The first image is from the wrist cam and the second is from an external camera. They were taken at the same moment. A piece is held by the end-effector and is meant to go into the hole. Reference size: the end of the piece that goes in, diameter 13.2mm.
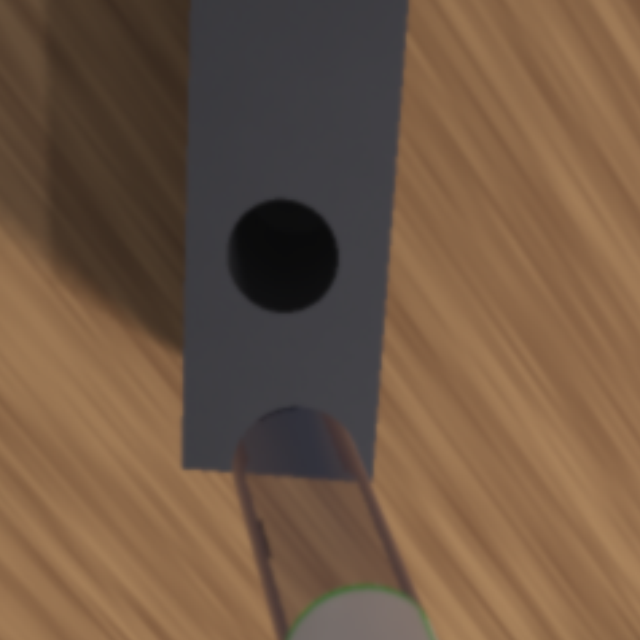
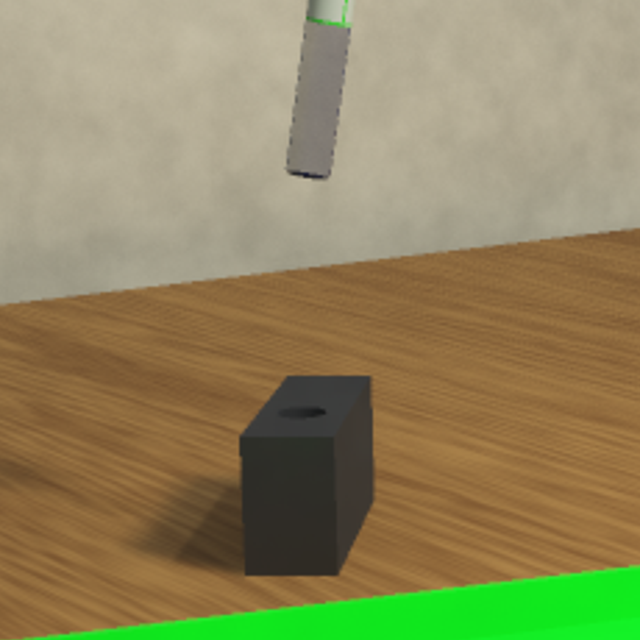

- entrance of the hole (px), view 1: (282, 257)
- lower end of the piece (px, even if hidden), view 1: (294, 465)
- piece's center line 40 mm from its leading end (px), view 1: (351, 630)
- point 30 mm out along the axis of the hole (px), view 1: (271, 325)
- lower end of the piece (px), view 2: (307, 175)
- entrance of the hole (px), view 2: (301, 412)
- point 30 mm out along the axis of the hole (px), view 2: (297, 315)
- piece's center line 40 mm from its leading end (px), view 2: (326, 40)
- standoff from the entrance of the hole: 72.4 mm
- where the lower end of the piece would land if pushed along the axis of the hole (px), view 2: (315, 413)
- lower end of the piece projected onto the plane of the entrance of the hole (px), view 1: (316, 268)
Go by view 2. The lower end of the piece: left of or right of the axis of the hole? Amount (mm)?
right, 4.3 mm
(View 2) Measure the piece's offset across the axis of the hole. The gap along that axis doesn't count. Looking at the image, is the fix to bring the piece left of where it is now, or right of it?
The fix is to bring it left.
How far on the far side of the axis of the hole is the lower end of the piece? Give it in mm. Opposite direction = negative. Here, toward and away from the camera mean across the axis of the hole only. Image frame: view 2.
-1.9
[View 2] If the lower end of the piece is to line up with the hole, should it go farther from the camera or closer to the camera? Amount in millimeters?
farther, 1.9 mm
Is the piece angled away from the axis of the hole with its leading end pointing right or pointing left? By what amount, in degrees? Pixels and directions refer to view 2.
left, 9°
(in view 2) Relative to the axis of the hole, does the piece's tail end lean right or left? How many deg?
right, 9°
